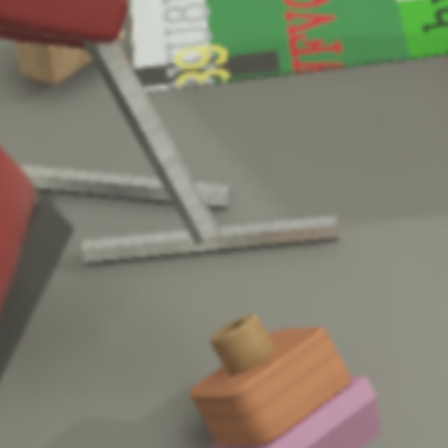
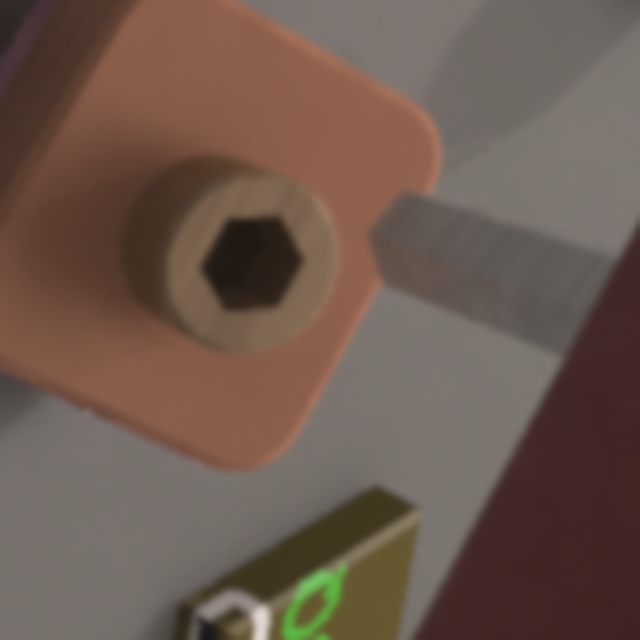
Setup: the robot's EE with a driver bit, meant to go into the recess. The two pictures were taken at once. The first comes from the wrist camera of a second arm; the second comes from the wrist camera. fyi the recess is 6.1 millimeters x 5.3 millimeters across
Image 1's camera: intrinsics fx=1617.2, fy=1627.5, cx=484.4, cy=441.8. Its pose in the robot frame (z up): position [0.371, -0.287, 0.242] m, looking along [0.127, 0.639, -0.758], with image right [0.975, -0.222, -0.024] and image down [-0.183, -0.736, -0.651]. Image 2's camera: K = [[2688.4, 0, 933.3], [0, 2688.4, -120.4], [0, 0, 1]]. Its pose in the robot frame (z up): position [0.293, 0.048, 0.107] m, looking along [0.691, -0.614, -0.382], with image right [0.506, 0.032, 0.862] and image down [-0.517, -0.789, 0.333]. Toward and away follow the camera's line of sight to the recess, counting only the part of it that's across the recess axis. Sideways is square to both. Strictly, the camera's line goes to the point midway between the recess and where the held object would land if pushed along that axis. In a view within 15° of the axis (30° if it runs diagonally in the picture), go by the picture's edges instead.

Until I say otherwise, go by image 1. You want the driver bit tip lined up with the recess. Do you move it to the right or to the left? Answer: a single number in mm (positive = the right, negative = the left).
-4.5
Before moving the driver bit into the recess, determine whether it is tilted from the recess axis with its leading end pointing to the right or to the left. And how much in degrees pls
Left, 1 degree
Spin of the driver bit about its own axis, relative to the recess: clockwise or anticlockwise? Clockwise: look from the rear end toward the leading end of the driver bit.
Clockwise
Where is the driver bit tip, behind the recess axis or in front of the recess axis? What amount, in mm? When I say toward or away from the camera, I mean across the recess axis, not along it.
Behind, 1.3 mm
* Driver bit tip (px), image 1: (208, 238)
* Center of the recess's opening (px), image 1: (232, 327)
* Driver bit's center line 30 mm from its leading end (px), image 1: (128, 93)
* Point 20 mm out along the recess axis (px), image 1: (179, 234)
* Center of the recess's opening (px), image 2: (252, 263)
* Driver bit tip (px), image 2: (415, 239)
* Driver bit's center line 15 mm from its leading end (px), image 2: (540, 284)
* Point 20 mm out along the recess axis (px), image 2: (387, 328)
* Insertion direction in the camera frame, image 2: [-0.55, -0.04, 0.84]
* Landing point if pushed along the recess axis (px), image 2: (302, 194)
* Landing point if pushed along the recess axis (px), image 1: (251, 314)
